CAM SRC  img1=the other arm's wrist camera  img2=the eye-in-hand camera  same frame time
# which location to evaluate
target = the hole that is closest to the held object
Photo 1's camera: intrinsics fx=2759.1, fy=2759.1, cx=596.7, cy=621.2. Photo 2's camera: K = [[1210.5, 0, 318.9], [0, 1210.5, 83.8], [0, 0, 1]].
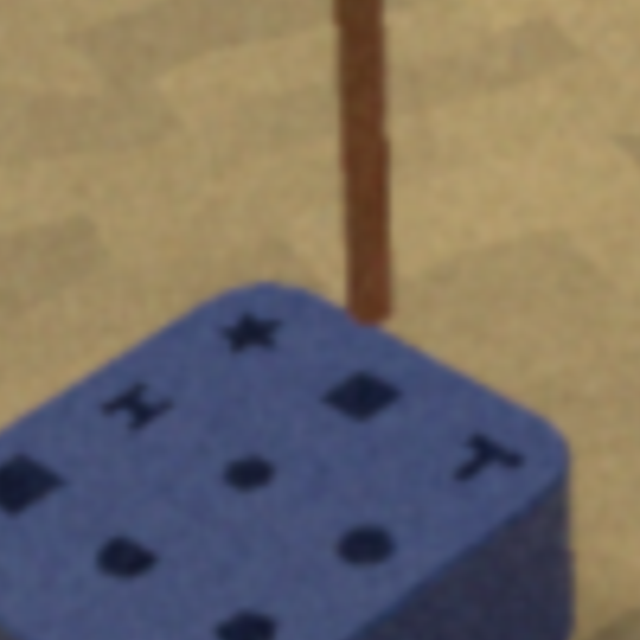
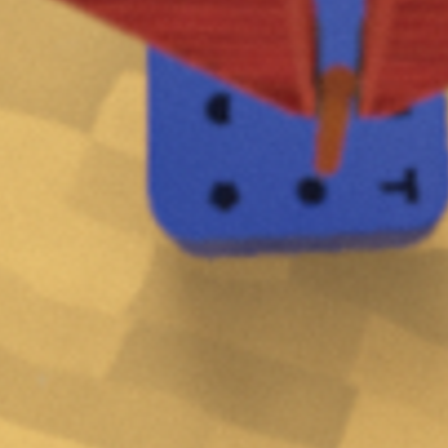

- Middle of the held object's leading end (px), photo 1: [370, 312]
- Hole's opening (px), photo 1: [366, 544]
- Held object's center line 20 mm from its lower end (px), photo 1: [365, 163]
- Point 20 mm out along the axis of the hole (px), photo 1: [354, 415]
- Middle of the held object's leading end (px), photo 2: [326, 163]
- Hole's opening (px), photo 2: [311, 191]
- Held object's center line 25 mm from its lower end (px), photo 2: [330, 139]
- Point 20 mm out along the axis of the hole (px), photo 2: [310, 174]
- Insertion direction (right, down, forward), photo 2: [0.01, 0.26, 0.96]
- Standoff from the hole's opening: 33.1 mm
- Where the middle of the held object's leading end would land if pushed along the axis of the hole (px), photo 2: [326, 192]
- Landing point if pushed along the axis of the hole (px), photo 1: [389, 531]
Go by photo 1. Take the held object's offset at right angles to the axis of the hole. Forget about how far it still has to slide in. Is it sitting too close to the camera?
No
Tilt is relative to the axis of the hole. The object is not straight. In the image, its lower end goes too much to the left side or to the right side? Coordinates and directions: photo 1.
left
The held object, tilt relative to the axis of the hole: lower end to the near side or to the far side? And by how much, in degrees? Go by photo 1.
0°
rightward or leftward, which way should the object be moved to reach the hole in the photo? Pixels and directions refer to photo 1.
leftward
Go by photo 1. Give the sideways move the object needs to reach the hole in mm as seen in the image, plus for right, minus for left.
-2.8 mm
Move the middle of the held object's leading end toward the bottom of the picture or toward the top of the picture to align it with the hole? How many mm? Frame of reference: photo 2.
Up, 0.2 mm
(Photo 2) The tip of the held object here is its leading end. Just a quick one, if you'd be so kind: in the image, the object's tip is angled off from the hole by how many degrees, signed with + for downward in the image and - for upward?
-2°
